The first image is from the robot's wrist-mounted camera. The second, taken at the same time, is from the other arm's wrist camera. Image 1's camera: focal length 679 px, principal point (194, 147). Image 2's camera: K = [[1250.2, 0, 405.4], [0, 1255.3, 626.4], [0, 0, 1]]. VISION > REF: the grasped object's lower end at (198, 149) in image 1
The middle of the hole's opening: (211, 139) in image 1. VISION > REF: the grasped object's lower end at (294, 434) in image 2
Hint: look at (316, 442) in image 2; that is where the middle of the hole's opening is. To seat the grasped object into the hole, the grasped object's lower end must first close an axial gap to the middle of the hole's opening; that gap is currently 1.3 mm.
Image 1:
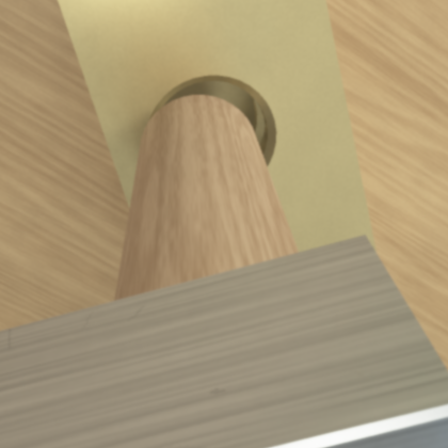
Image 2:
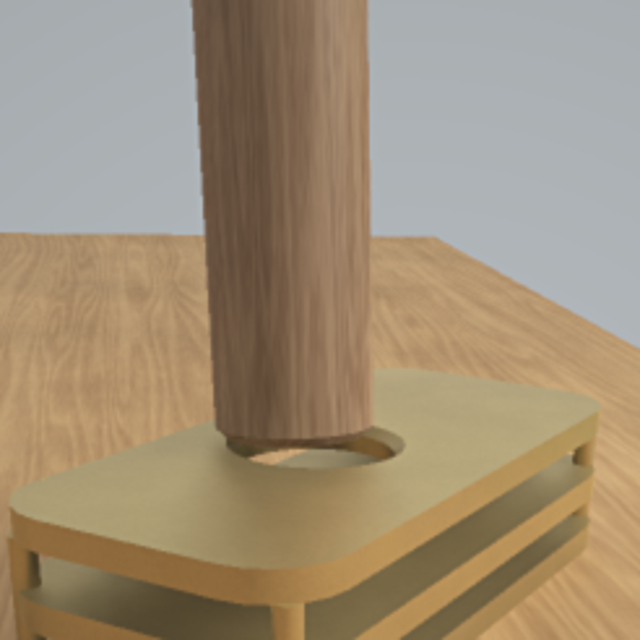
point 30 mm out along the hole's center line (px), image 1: (228, 182)
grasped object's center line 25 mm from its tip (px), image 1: (201, 183)
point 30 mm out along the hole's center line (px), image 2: (316, 286)
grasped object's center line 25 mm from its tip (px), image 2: (290, 304)
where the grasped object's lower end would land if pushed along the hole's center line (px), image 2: (294, 440)
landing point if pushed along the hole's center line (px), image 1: (197, 148)

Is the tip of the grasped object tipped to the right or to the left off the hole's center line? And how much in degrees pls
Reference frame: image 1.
4° right

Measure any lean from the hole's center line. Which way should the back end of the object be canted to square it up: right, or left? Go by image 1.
It should be canted right.

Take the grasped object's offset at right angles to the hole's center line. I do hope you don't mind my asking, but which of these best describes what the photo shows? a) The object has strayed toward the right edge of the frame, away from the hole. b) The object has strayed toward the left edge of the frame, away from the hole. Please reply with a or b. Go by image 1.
b

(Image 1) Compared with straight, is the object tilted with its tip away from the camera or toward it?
It's tilted with its tip away from the camera.

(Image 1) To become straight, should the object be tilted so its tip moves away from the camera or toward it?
It should be tilted so its tip moves toward the camera.
